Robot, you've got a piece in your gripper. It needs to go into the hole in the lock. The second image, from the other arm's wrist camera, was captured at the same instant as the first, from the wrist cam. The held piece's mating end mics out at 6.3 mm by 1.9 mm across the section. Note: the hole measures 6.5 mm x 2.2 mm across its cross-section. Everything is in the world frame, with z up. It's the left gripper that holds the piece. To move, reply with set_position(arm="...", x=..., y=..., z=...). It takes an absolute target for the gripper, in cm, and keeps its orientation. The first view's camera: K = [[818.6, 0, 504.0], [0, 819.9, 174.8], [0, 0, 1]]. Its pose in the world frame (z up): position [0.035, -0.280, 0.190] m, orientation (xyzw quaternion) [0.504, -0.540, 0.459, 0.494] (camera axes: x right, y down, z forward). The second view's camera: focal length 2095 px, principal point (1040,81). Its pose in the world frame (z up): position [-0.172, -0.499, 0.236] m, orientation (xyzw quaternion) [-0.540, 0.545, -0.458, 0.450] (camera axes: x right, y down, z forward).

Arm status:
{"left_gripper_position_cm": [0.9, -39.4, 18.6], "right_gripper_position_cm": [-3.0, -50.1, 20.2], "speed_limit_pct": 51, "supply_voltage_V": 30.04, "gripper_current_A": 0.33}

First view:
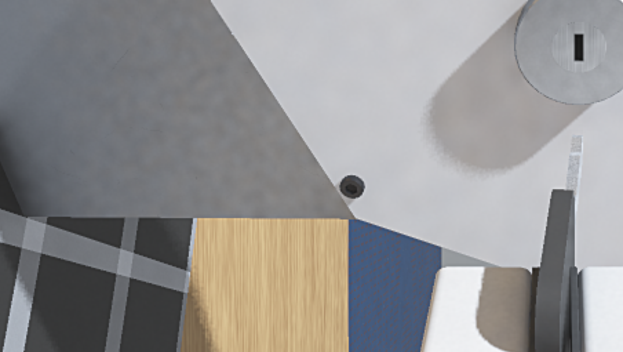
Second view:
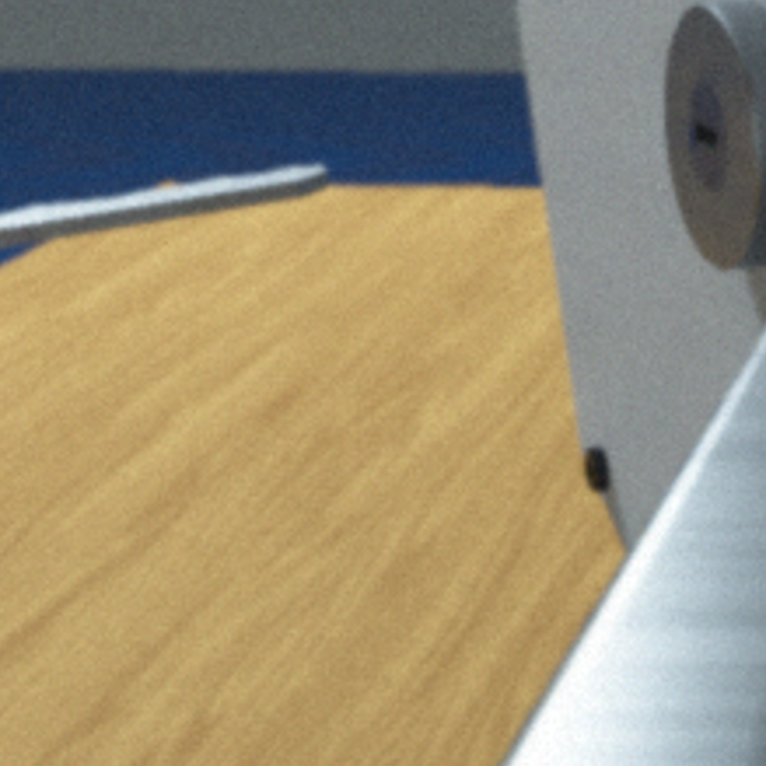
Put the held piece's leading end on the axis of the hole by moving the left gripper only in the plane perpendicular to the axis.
set_position(arm="left", x=1.0, y=-39.4, z=18.6)
